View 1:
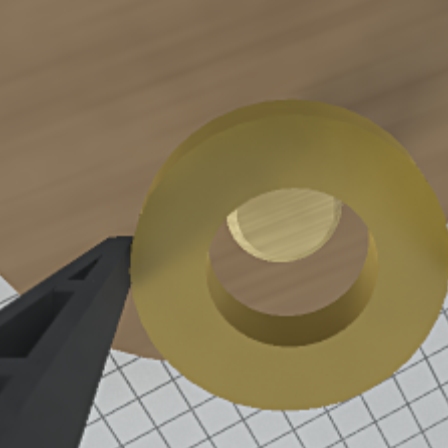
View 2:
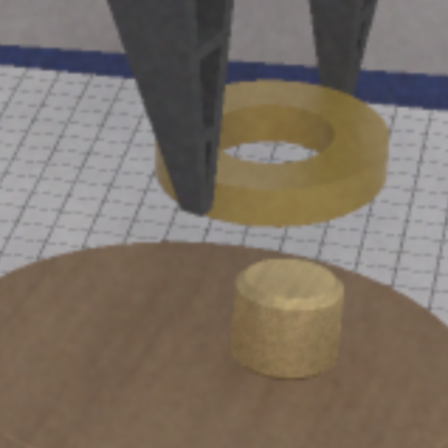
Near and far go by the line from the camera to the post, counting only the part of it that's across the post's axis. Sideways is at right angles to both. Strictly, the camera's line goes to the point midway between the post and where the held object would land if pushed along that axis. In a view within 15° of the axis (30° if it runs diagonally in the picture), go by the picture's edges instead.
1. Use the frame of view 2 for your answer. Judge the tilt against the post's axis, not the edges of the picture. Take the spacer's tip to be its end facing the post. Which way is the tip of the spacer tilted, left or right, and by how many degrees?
Right, 3 degrees

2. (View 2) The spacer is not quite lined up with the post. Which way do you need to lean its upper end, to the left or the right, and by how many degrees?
To the right, 3°

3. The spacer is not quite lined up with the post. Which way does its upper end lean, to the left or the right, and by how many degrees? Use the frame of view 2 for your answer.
To the left, 3°

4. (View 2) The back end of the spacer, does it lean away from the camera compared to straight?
No

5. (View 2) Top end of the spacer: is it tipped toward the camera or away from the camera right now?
toward

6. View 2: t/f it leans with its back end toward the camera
true

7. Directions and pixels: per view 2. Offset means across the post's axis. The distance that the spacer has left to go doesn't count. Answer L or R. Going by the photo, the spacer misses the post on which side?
L

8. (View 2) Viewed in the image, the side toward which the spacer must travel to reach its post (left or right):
Right
